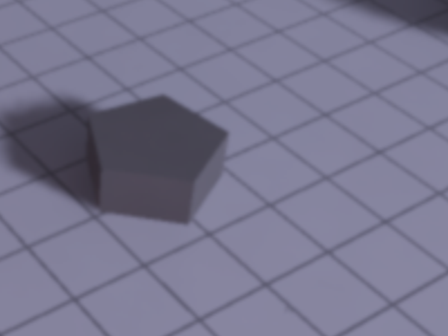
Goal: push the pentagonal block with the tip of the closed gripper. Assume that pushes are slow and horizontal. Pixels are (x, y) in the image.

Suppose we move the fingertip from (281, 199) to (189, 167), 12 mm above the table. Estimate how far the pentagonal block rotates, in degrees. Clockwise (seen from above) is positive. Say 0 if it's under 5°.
0
